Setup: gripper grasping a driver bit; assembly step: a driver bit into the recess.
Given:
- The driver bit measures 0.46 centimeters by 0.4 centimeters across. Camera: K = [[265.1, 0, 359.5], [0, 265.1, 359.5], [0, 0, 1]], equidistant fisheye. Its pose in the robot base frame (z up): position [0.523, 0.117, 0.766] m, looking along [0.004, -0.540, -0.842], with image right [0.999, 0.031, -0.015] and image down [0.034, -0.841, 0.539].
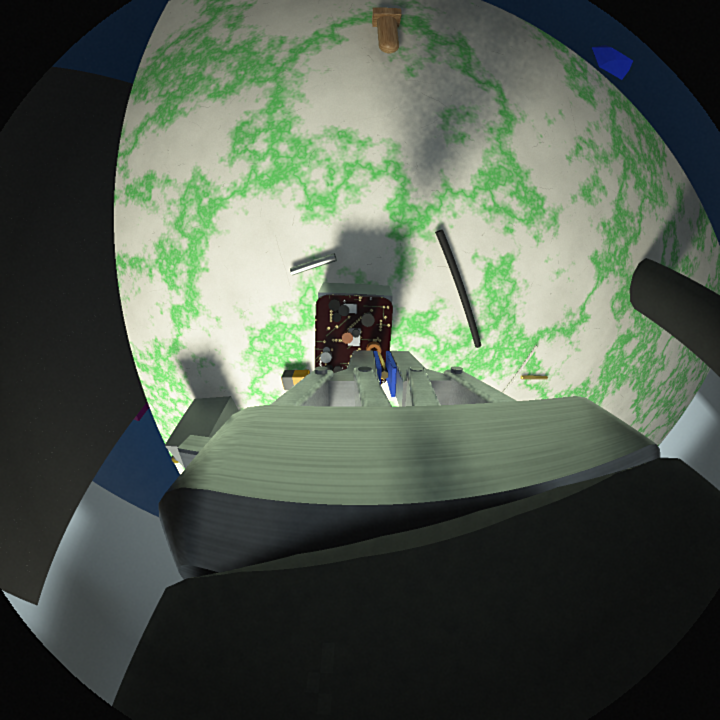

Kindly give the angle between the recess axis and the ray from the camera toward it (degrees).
14.0
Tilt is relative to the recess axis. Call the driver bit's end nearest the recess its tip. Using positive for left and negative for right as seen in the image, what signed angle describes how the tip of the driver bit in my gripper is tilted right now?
2.1°
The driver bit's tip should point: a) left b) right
b
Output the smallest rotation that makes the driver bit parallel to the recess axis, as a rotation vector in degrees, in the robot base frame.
[0, -2, 1]
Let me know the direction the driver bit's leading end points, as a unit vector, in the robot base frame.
[-0.04, -0.29, -0.96]
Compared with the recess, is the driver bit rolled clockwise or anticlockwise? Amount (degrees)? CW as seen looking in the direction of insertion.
Unclear from this view: probably between 2.0 degrees clockwise and 31.0 degrees anticlockwise. I'd look again from closer, or from another side.
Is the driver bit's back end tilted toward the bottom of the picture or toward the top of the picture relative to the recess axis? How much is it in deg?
0.3 degrees down
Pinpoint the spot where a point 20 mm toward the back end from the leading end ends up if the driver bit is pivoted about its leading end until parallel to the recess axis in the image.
(378, 363)
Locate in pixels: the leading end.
(376, 353)
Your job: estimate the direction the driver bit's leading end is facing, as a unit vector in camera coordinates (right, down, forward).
[-0.04, -0.27, 0.96]
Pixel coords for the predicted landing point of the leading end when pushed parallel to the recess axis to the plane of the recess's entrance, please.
(375, 350)
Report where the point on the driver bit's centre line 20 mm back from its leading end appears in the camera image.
(379, 363)
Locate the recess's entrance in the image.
(374, 350)
